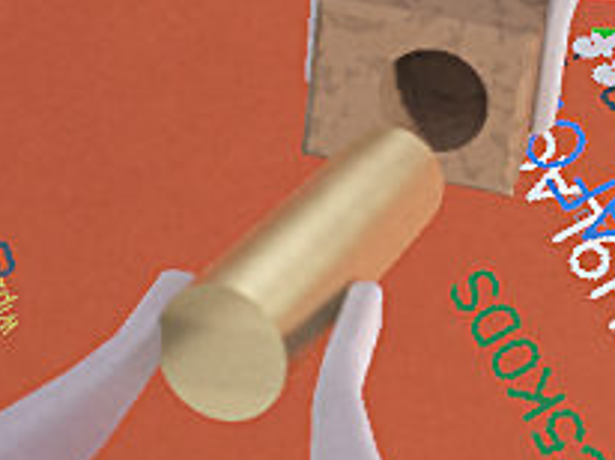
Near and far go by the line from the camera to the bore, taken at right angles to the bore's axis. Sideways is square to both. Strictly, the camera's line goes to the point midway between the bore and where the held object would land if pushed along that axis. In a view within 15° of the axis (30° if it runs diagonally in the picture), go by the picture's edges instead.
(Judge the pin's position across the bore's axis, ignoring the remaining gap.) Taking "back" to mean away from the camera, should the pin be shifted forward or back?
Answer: forward
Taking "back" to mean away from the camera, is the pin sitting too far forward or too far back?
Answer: too far back
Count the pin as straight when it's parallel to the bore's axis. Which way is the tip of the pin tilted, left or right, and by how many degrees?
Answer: Right, 10 degrees
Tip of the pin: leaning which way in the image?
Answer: Right
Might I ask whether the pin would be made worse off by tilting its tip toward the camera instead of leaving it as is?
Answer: No
